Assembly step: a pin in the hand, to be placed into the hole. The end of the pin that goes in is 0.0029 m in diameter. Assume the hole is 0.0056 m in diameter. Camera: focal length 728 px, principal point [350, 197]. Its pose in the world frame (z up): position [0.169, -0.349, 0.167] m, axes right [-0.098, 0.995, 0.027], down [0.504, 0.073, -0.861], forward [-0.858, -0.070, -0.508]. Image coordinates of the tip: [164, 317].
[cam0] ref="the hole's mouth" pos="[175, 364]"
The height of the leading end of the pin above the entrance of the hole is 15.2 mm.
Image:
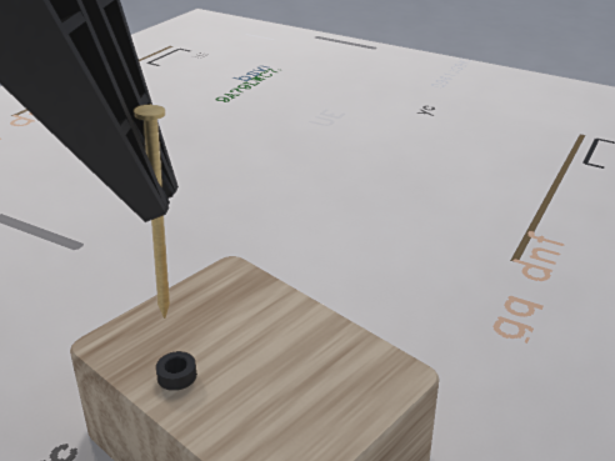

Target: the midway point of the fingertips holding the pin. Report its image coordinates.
[162, 204]
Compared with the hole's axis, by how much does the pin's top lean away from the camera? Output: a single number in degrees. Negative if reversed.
2
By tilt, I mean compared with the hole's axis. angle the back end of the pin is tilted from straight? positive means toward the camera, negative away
-2°
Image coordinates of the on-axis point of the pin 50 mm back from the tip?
[151, 126]
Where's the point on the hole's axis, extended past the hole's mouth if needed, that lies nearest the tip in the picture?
[169, 318]
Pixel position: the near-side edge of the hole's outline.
[176, 372]
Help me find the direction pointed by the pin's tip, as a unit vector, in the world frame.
[0.05, -0.03, -1.00]
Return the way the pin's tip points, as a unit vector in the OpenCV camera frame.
[-0.06, 0.88, 0.47]
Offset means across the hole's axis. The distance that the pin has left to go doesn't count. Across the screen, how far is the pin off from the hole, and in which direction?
1 mm to the left
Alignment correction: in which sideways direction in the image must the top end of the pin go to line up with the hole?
Left
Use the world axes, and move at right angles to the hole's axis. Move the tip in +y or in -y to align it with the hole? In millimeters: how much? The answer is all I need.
+y, 1 mm
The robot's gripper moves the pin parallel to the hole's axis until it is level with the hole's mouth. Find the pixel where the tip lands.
[170, 364]
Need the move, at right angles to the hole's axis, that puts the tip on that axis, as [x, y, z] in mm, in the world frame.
[-0.1, 1.2, 0.0]
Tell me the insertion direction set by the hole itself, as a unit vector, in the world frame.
[0.00, 0.00, -1.00]
